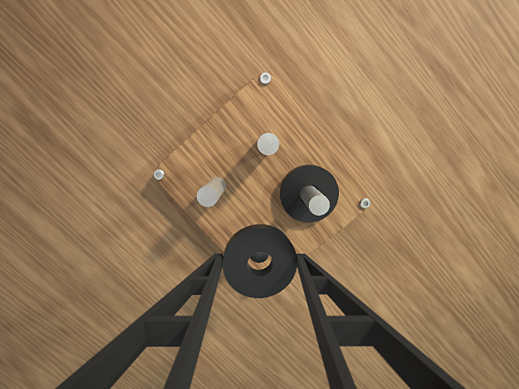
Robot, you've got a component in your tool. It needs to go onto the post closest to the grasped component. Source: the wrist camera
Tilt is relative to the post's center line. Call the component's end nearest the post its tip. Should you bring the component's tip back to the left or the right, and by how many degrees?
The right, 5°

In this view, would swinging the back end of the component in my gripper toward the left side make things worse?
No

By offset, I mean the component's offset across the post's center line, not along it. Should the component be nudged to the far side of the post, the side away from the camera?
Yes

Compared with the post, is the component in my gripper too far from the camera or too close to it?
It's too close to the camera.
